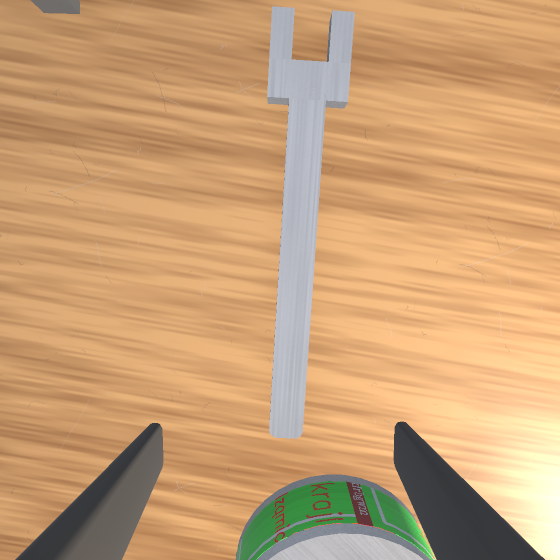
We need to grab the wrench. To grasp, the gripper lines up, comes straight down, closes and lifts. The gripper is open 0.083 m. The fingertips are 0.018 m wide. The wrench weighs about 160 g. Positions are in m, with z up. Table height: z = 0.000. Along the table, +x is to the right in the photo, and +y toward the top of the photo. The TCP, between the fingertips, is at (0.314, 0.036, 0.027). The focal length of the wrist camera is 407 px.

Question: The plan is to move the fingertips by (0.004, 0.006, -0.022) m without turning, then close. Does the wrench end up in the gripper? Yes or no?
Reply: Yes
